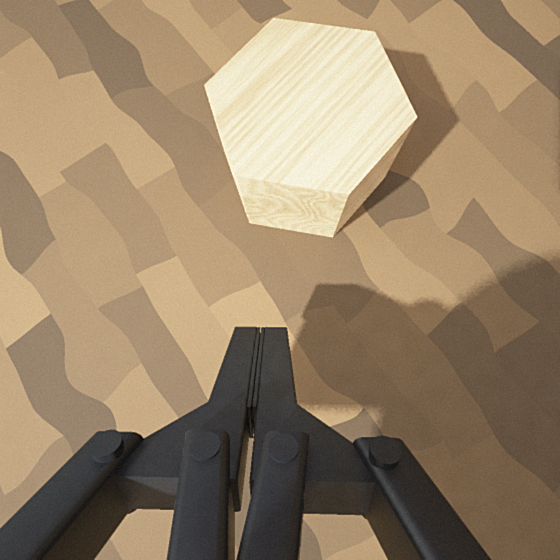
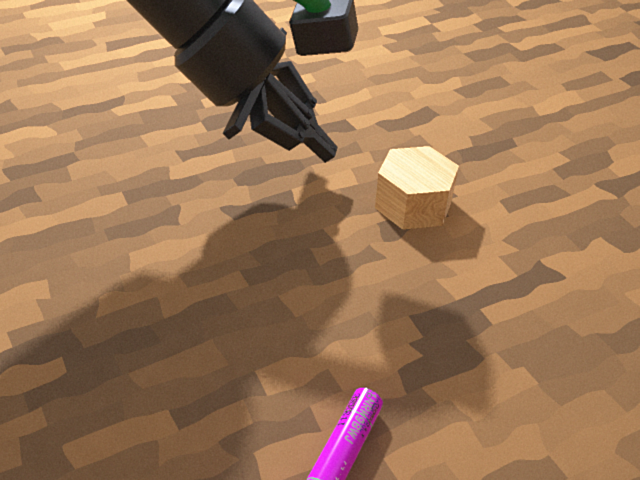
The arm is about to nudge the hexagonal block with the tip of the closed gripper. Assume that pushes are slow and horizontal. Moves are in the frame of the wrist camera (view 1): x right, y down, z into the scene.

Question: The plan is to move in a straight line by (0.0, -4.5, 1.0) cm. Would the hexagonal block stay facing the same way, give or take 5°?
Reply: No
